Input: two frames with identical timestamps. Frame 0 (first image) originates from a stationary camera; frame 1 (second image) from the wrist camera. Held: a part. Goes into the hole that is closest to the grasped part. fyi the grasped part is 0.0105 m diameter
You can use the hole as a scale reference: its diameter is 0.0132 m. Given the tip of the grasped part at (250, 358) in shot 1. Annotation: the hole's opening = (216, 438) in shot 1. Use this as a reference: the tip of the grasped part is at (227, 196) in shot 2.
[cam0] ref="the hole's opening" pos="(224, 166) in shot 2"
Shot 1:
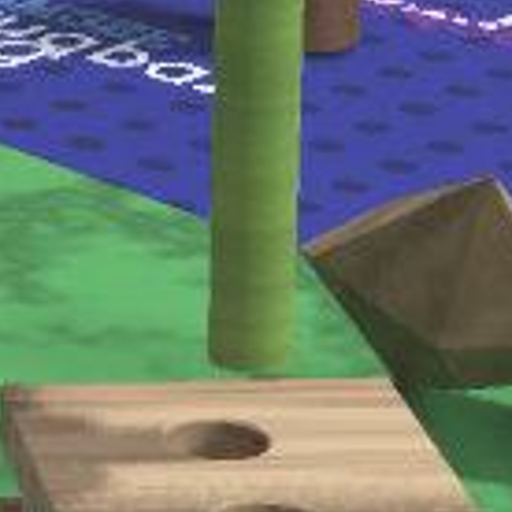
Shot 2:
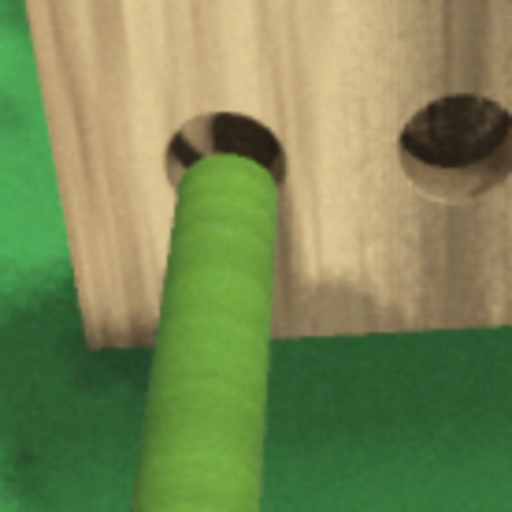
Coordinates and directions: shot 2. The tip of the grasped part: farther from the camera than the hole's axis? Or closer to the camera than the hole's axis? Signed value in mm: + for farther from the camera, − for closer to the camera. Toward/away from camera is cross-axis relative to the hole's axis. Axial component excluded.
-3.3
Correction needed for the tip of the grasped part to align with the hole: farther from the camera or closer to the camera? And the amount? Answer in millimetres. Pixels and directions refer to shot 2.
3.3 mm farther
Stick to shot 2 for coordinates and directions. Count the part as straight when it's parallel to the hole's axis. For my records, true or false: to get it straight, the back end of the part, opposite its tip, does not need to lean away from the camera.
True
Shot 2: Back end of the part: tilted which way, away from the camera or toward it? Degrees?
Away from the camera, 3°
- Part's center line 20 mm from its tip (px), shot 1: (254, 202)
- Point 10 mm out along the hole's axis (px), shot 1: (222, 363)
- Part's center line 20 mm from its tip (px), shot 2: (214, 324)
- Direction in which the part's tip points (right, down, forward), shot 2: [0.09, -0.60, 0.80]
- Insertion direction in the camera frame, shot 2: [0.05, -0.56, 0.83]
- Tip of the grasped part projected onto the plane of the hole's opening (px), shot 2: (229, 141)
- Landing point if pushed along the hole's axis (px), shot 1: (242, 440)
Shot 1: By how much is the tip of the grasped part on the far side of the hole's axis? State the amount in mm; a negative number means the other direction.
0.0
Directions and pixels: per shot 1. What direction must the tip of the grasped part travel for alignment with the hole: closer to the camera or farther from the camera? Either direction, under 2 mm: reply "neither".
neither
